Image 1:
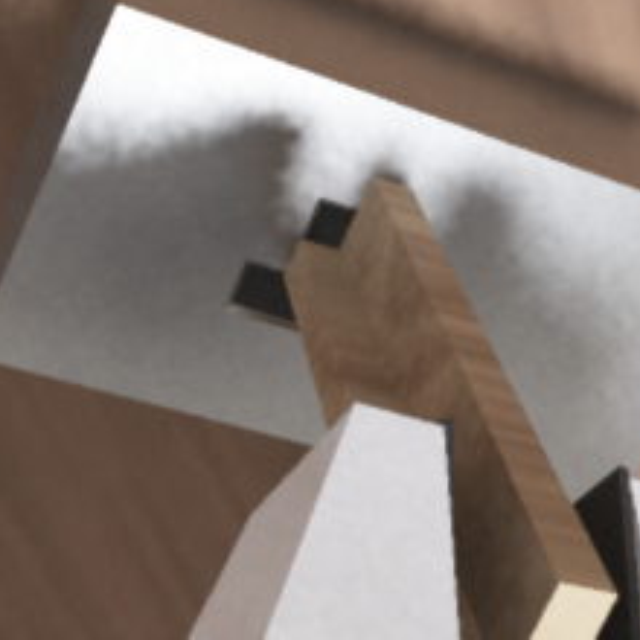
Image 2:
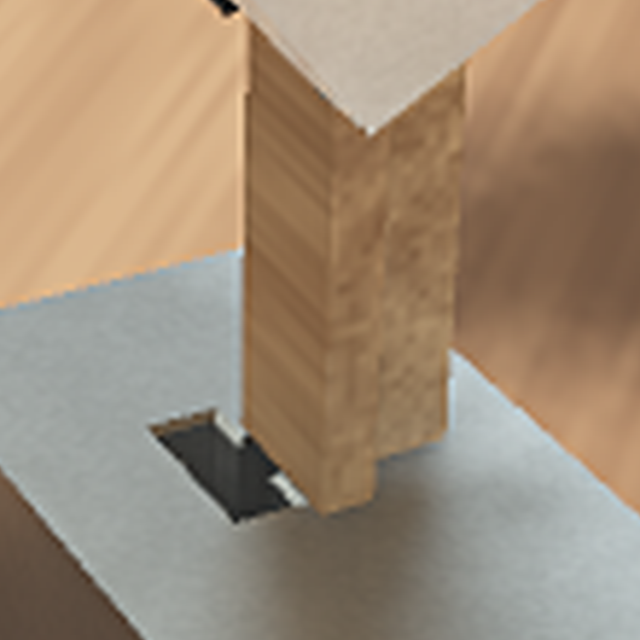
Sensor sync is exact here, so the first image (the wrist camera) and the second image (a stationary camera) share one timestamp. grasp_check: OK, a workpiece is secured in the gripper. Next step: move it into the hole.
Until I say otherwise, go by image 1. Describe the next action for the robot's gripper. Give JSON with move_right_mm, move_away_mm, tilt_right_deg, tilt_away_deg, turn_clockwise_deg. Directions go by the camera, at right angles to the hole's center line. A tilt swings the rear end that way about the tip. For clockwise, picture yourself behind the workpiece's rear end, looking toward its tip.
{"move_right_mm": -4.6, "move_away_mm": 1.6, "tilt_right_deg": -2, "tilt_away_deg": -3, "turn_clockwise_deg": 0}
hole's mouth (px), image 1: [318, 268]
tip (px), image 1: [366, 237]
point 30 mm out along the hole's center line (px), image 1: [377, 497]
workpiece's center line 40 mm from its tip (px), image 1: [508, 581]
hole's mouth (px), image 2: [277, 449]
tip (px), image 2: [356, 445]
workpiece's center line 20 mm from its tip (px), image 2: [367, 164]
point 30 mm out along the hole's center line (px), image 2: [281, 4]
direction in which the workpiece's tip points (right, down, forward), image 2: [-0.04, 0.86, 0.51]
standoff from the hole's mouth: 1 mm
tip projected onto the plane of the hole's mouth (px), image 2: [356, 452]
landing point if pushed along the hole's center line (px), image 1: [366, 234]
